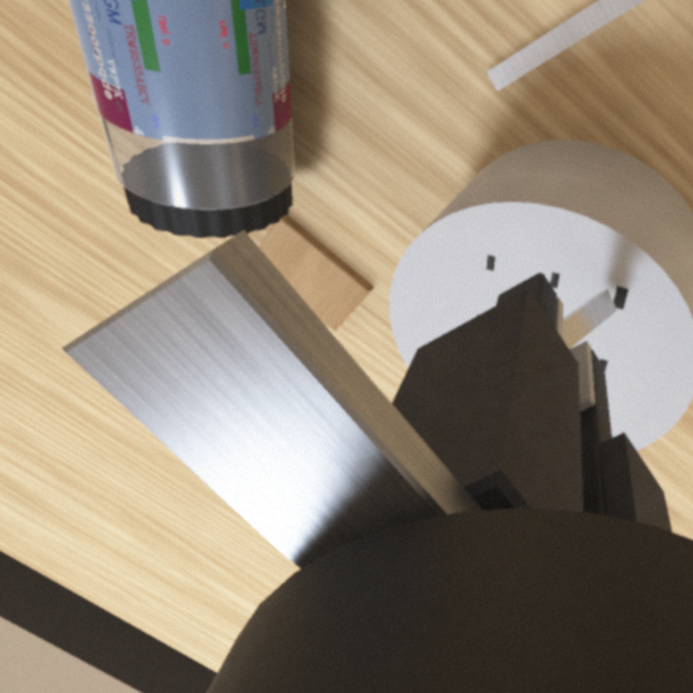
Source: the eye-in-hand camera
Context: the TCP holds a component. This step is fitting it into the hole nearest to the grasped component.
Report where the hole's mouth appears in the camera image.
(620, 298)
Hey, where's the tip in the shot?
(609, 301)
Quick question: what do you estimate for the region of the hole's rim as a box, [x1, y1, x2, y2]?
[611, 285, 629, 310]
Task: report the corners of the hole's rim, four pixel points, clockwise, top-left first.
(616, 285), (629, 288), (623, 310), (611, 306)
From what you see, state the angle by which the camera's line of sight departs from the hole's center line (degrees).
34
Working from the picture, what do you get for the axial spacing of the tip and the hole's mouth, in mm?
3.8
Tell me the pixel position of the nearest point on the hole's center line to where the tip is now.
(618, 304)
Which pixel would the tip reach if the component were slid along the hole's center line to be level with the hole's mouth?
(611, 294)
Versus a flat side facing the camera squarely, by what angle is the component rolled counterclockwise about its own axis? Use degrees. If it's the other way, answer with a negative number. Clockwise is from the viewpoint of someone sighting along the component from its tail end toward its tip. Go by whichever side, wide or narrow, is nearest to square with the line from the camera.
-16
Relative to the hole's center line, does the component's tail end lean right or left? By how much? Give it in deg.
17° left
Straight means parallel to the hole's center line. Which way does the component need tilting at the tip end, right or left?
Left
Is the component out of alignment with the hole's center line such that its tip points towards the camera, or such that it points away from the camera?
Away
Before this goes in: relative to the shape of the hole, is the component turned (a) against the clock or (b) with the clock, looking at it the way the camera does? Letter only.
a
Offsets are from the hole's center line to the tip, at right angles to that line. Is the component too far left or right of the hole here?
left
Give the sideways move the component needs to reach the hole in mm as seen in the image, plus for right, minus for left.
+3.1 mm
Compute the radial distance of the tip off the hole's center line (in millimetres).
3.1
